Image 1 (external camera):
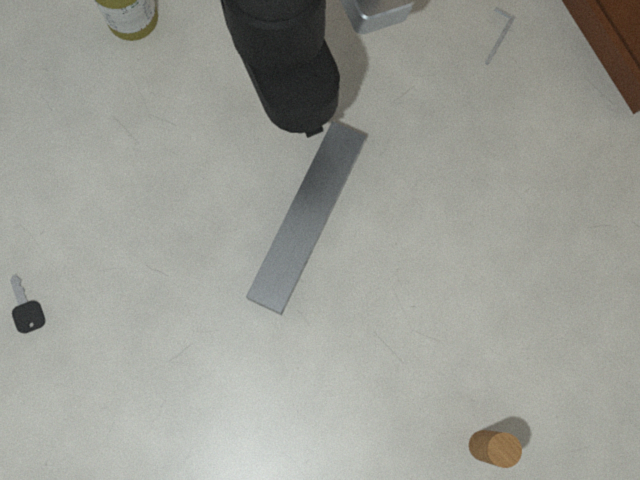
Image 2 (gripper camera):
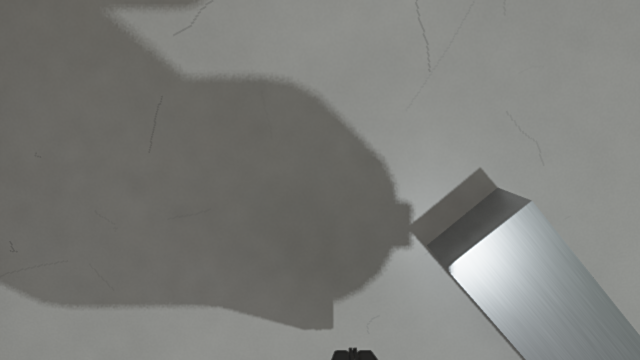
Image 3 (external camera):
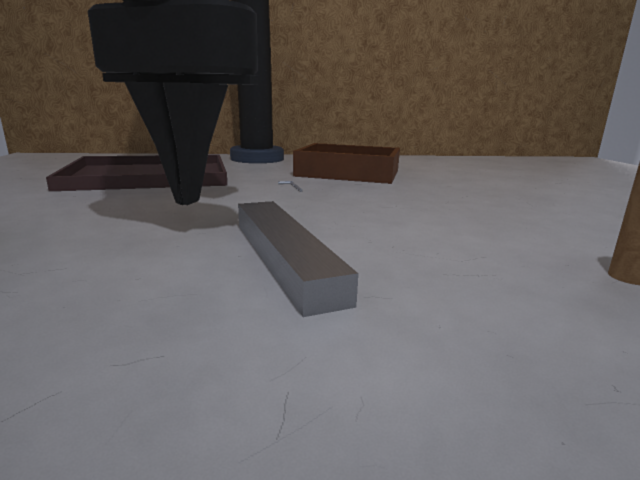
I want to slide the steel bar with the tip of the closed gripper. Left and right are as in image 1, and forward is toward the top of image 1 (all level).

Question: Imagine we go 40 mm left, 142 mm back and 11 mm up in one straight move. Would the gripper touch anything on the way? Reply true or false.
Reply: false
